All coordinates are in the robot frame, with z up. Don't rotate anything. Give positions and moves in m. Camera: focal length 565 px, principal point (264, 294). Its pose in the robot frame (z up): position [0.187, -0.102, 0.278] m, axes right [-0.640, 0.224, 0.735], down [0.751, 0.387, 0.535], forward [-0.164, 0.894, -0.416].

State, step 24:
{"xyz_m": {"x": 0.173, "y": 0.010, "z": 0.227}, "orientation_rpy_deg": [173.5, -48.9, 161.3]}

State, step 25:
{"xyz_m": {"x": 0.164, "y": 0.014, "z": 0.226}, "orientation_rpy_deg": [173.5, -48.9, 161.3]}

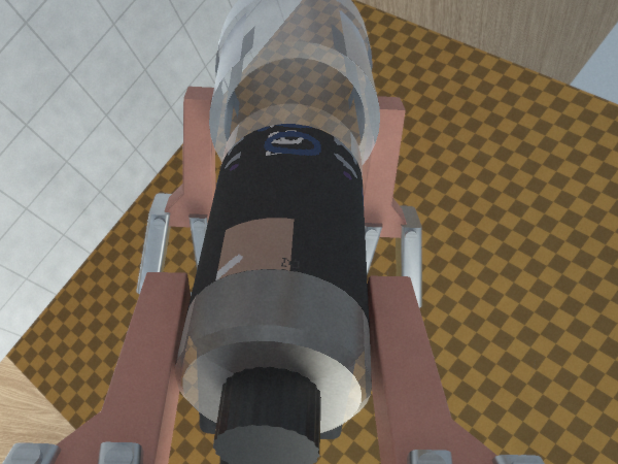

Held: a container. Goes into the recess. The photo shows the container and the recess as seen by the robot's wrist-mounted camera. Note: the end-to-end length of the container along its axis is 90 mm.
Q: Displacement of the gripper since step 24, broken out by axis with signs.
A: {"x": -0.009, "y": 0.004, "z": -0.001}
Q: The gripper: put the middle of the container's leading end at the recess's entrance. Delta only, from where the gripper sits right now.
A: {"x": -0.017, "y": 0.013, "z": -0.016}
